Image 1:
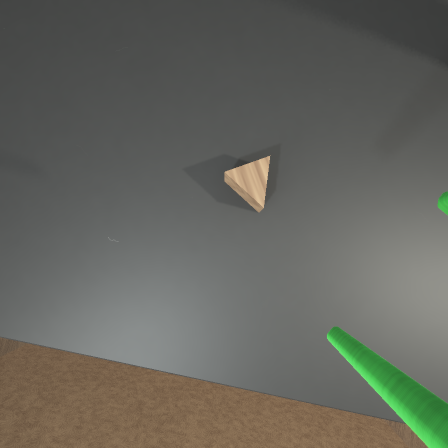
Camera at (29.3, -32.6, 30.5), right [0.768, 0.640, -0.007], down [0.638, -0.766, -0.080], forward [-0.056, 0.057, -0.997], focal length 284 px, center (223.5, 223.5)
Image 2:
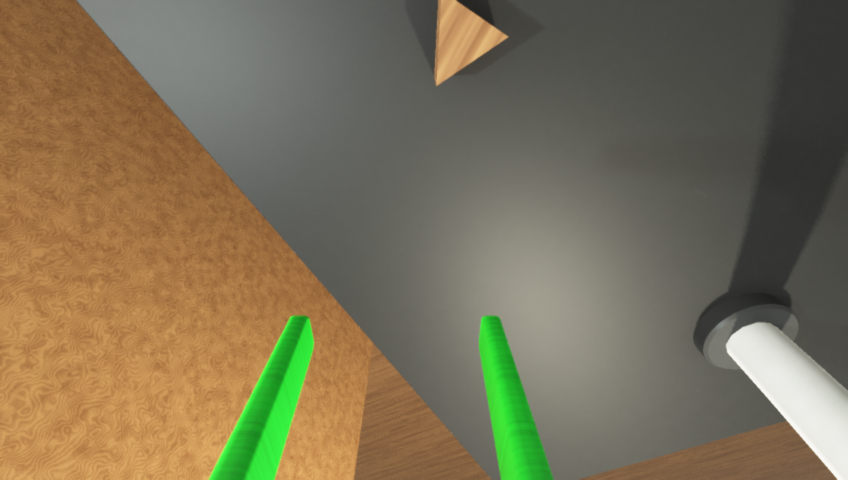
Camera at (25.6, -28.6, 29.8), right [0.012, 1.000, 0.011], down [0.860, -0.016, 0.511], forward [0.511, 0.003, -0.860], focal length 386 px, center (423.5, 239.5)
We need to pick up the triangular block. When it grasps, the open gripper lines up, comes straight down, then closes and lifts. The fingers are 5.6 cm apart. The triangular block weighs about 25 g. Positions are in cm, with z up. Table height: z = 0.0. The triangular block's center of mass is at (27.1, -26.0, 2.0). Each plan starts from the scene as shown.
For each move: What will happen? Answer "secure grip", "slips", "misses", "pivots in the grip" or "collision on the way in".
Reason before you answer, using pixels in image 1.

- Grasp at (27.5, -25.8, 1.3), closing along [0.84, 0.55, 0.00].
Open fingertips: (228, 182) and (281, 188)
Their height above the table: 1.3 cm
Way in: a finger hits the triangular block at (228, 175).
Answer: collision on the way in

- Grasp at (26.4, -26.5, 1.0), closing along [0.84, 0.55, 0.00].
Open fingertips: (216, 181) and (269, 187)
Their height above the table: 1.0 cm
Way in: clear.
The fingers overlap it by 3.0 cm from their tips.
Width at the pads: 4.0 cm
Once gripped, the pads press on it head-on.
Weight: about 25 g
Center of mass: (250, 182), 0.7 cm horizontally from the middle of where it's gripped
The pads can hold that.
Answer: secure grip

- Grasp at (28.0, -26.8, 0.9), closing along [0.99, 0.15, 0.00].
Open fingertips: (228, 182) and (274, 210)
Their height above the table: 0.9 cm
Way in: a finger hits the triangular block at (228, 176).
Answer: collision on the way in
